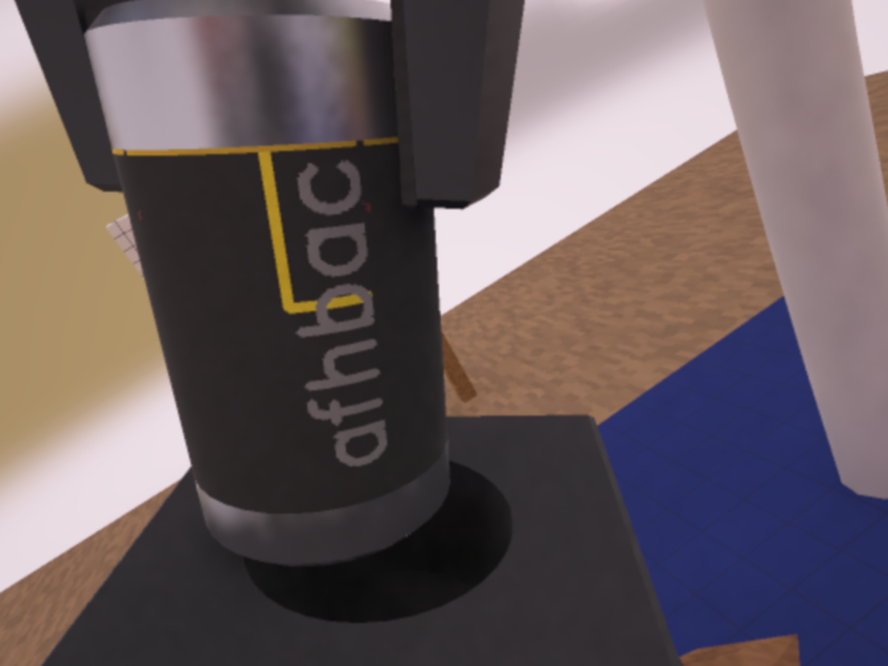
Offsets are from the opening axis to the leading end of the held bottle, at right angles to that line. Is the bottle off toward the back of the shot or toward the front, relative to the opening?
Toward the back
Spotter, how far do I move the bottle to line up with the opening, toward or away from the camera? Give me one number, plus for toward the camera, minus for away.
+4.6 mm
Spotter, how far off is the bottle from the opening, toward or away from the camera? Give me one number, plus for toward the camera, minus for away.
-4.6 mm
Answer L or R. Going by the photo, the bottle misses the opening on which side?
L
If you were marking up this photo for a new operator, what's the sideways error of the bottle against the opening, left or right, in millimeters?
Left, 6.7 mm
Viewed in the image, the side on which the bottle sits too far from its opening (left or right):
Left
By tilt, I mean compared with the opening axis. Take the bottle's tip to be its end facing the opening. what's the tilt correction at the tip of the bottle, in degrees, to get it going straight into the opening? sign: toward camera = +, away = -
-2°
